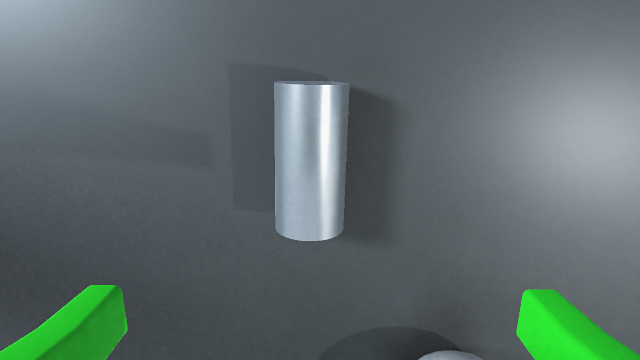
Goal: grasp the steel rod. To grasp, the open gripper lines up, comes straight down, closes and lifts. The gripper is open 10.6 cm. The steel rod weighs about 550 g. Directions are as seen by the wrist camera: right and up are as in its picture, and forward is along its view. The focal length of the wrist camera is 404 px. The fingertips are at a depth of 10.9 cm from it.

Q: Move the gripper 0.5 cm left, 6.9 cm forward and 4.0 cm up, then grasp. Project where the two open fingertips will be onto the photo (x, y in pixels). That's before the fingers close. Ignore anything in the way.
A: [188, 167] and [429, 169]

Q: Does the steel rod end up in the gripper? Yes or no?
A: No

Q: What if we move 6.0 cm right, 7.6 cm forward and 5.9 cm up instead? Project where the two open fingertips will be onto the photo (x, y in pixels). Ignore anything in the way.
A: [336, 127] and [569, 129]

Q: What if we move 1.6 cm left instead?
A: [66, 309] and [460, 313]

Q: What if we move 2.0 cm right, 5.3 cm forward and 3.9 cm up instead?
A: [238, 170] and [503, 172]

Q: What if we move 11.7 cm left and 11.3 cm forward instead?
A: [10, 243] and [203, 245]

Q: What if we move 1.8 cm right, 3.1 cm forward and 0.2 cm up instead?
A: [219, 276] and [527, 279]

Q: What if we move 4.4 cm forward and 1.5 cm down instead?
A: [181, 311] and [461, 314]

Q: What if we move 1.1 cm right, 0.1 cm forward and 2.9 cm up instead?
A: [167, 201] and [557, 205]
